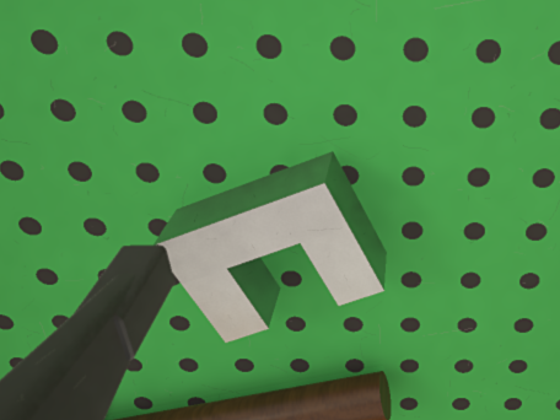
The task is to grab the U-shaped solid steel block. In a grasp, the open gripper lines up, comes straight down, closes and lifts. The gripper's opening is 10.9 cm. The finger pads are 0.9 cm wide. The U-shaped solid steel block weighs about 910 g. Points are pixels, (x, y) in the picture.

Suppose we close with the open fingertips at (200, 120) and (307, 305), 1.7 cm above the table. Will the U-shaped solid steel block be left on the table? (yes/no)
no
